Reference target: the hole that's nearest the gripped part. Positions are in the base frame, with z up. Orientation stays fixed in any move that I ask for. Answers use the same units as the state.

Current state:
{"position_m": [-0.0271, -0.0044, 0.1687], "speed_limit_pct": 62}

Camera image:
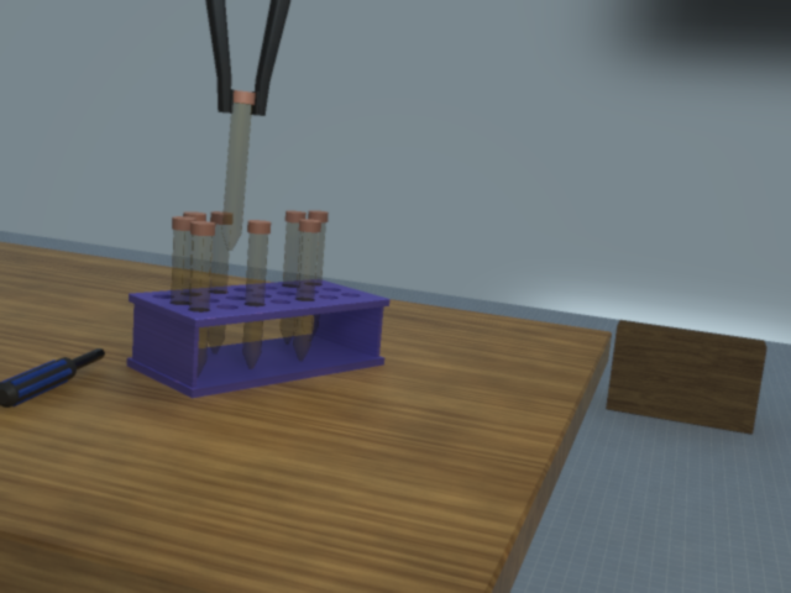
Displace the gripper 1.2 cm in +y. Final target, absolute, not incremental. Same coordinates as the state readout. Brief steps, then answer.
Now at [-0.0271, -0.0044, 0.1687]
Move by [0.0000, 0.0120, 0.0000]
x: -0.0271 + 0.0000 = -0.0271
y: -0.0044 + 0.0120 = 0.0076
z: 0.1687 + 0.0000 = 0.1687
=> [-0.0271, 0.0076, 0.1687]
